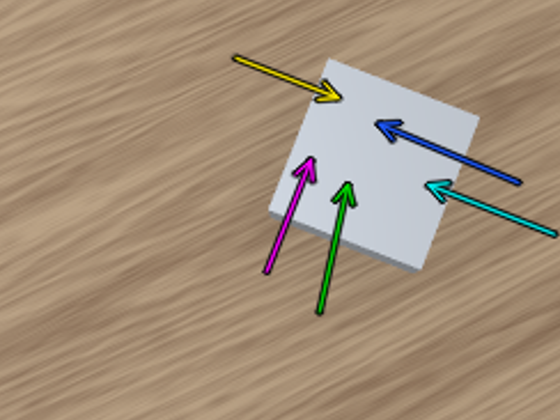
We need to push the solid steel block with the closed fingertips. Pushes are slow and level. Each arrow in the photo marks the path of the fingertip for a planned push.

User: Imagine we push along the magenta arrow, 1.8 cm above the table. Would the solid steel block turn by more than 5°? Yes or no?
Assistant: Yes
